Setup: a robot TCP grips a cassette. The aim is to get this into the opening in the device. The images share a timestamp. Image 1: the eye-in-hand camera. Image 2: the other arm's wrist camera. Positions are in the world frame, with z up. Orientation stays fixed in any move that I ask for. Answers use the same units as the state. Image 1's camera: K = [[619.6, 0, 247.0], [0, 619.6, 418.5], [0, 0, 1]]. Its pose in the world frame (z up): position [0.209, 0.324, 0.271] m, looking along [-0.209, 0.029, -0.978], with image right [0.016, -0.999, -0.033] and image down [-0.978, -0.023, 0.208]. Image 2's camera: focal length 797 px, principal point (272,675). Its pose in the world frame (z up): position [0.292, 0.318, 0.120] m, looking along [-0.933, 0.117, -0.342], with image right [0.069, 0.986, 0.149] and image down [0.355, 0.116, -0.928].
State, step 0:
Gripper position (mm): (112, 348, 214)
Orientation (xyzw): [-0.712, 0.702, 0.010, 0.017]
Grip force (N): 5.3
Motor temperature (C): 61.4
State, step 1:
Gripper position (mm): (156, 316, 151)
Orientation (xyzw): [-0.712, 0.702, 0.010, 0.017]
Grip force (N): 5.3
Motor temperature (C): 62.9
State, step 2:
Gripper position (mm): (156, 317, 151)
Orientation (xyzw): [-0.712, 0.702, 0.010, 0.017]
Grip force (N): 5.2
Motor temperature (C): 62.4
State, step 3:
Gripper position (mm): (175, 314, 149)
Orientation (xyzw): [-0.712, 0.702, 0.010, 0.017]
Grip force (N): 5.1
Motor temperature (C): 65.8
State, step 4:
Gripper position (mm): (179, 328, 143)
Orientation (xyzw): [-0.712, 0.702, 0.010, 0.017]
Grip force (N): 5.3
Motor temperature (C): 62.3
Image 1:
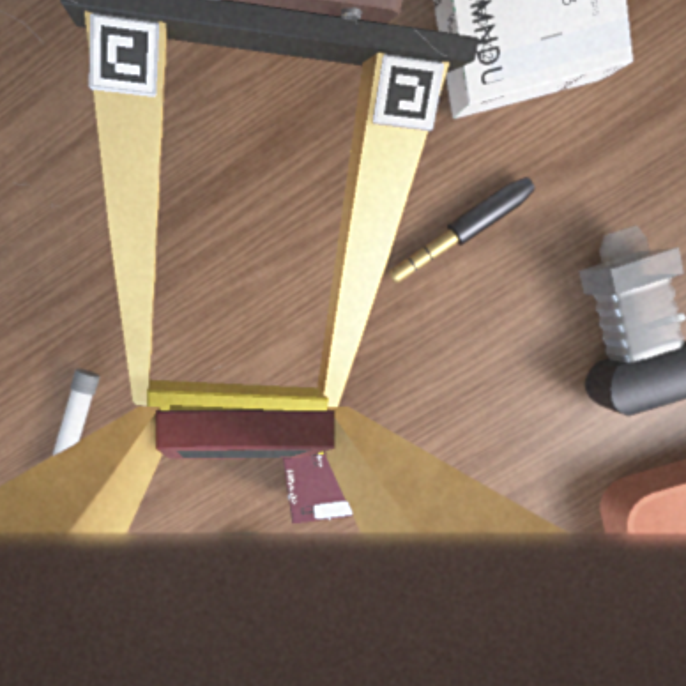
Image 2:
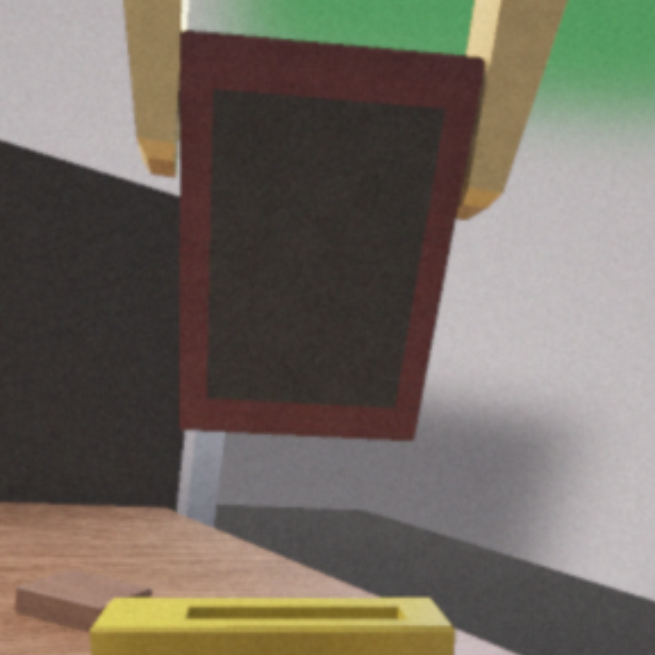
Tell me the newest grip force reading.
5.3 N

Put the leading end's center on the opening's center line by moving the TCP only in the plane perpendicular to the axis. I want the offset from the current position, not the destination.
(0, 0, 0)

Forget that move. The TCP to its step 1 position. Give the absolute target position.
(156, 316, 151)
